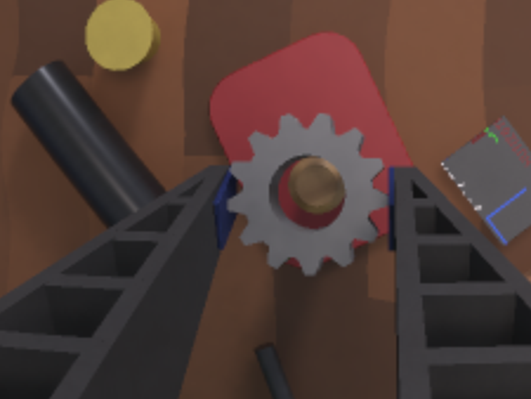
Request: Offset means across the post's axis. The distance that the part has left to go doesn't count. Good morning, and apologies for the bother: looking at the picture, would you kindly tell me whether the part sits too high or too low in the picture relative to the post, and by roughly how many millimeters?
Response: Too low, by 1.1 mm
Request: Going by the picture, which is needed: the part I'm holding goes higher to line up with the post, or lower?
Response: higher
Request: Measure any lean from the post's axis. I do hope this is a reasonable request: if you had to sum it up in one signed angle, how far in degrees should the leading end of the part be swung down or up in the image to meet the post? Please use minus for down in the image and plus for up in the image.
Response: +6°
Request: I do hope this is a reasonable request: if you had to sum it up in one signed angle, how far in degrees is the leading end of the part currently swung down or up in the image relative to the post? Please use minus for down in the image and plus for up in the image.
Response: -6°
